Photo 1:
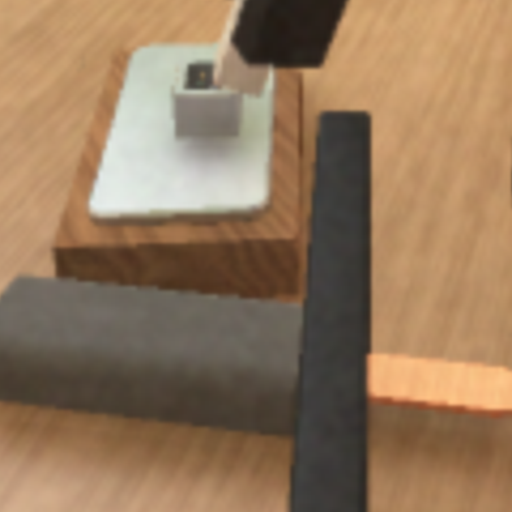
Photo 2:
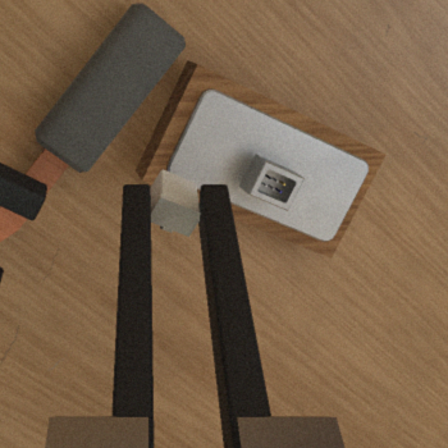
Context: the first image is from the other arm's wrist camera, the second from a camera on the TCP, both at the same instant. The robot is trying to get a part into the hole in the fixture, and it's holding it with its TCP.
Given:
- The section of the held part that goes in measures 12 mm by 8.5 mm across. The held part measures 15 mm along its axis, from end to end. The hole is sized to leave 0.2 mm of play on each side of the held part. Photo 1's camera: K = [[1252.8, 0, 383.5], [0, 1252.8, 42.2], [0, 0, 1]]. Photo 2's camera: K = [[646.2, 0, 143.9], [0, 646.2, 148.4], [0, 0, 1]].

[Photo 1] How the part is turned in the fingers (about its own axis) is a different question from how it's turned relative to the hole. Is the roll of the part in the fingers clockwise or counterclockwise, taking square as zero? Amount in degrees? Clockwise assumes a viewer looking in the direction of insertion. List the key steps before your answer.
Across its leading end, its midline runs from (214, 68) to (261, 81)
Square in the fingers, that would run from (216, 74) to (259, 75)
So it's rolled about 26° clockwise
So: clockwise, 26°

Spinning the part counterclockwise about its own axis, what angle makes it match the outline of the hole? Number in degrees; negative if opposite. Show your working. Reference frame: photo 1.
Across its leading end, its midline runs from (214, 68) to (261, 81)
Matched to the hole, that would run from (214, 68) to (261, 82)
So it's rolled about 1° counterclockwise
So: -1

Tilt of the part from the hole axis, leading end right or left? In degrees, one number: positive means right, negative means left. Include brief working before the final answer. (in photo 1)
Leading end at (237, 75)
10 mm back along its center line: (255, 26)
If it were straight, that would be at (234, 22)
The difference has a component of 21.0 px right
At about 5.91 px/mm, that's 21.0 / 5.91 = 3.6 mm
Its rear end leans asin(3.6 / 10) = 21° that way, so its leading end points left
So: -21

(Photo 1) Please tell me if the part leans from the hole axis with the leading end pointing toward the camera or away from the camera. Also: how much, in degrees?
away, 4°

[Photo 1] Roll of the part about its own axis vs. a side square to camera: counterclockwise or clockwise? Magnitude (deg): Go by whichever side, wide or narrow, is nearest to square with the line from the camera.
Unclear from this view: somewhere between 10° clockwise and 19° counterclockwise. A closer look or another angle would help.

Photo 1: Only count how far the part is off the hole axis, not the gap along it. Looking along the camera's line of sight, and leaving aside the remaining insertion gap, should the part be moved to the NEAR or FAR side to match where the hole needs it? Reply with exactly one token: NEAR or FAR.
FAR
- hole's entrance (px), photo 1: (206, 75)
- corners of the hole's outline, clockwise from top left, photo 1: (188, 63), (229, 61), (225, 88), (183, 89)
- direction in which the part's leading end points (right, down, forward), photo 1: [-0.35, 0.83, 0.42]
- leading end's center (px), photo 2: (173, 186)
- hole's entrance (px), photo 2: (277, 186)
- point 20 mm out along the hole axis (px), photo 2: (302, 204)
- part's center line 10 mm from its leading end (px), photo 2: (174, 206)
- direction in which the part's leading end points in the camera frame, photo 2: [0.00, -0.53, 0.85]
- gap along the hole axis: 21.8 mm
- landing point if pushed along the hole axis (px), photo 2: (157, 167)
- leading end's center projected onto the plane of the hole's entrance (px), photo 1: (245, 181)

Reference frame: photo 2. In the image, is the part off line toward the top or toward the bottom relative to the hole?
Toward the top
